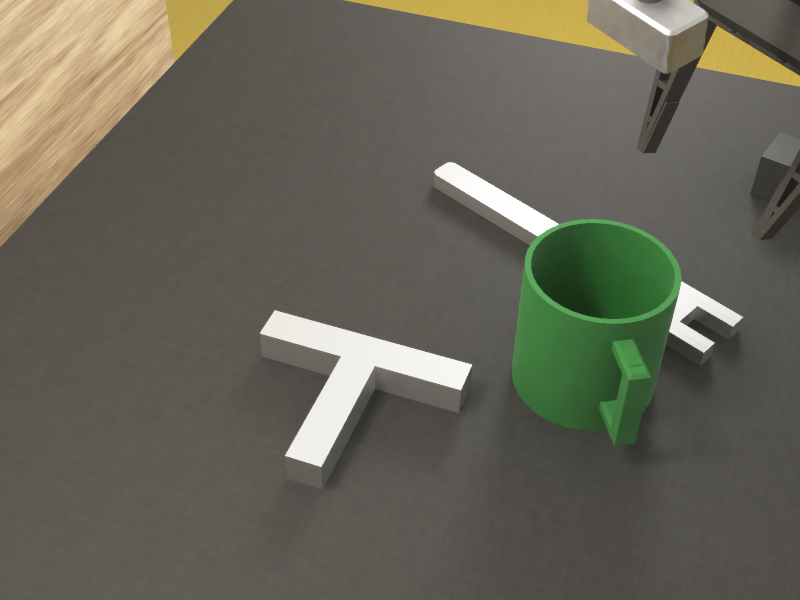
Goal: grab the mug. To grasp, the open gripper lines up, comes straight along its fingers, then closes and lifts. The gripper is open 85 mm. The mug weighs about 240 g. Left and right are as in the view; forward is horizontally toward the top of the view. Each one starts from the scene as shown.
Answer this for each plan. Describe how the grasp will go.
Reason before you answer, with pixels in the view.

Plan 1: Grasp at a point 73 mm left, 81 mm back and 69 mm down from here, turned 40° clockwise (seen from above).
Open fingertips: (570, 442) and (571, 327)
Their height above the table: 51 mm
Way in: clear.
The fingers overlap it by 41 mm from their tips.
Width at the pads: 4 mm
Once gripped, the pads press on it head-on.
Weight: about 240 g
Center of mass: (593, 340)
The pads can hold that.
Answer: It's held firmly, and lifts cleanly.

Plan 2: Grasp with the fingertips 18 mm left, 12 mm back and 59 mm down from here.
Open fingertips: (606, 243) and (705, 327)
Their height above the table: 61 mm
Way in: clear.
The fingers overlap it by 25 mm from their tips.
They only catch its edge, so the first finger pushes it aside.
Answer: A finger catches its edge, and pushes it aside.

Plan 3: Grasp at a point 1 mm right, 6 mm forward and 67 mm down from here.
Open fingertips: (631, 235) and (730, 316)
Their height above the table: 53 mm
Way in: clear.
Between the pads: nothing. They close 19 mm to the side of it.
Answer: The fingers miss it, and close on air.

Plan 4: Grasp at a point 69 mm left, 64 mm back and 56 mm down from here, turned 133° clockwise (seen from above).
Open fingertips: (501, 332) and (657, 353)
Their height above the table: 64 mm
Way in: clear.
The fingers overlap it by 25 mm from their tips.
Width at the pads: 42 mm
Once gripped, the pads press on it head-on.
Weight: about 240 g
Center of mass: (593, 340)
The pads can hold that.
Answer: It's held firmly, and lifts cleanly.

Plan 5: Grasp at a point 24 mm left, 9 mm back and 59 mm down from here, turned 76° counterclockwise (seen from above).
Open fingertips: (578, 295) and (707, 265)
Their height above the table: 61 mm
Way in: clear.
The fingers overlap it by 30 mm from their tips.
Width at the pads: 11 mm
Once gripped, the pads press on it about 5° from head-on.
Weight: about 240 g
Center of mass: (593, 340)
The pads can hold that.
Answer: It's held firmly, and lifts cleanly.

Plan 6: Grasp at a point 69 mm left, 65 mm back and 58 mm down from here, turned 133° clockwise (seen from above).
Open fingertips: (501, 335) and (656, 356)
Their height above the table: 63 mm
Way in: clear.
The fingers overlap it by 26 mm from their tips.
Width at the pads: 45 mm
Once gripped, the pads press on it head-on.
Weight: about 240 g
Center of mass: (593, 340)
The pads can hold that.
Answer: It's held firmly, and lifts cleanly.
